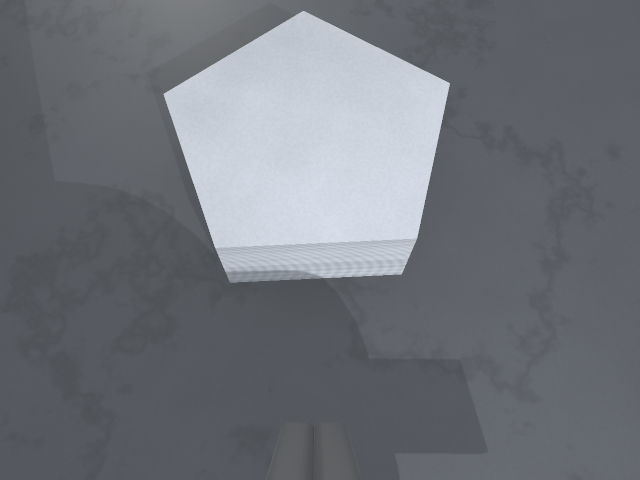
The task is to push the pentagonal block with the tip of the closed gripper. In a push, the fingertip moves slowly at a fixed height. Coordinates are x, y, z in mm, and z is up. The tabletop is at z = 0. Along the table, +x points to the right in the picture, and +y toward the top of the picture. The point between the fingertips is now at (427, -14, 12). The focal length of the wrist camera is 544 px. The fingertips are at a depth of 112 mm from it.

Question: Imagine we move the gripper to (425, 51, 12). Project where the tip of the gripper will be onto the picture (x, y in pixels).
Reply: (307, 164)

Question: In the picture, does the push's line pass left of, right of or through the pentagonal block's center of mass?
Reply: Through it

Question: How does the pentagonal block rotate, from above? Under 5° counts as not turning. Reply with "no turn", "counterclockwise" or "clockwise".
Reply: no turn

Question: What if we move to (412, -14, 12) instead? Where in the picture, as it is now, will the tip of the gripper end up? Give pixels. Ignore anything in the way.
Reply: (240, 436)

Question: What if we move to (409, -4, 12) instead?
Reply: (228, 390)

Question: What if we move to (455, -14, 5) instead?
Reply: (439, 439)
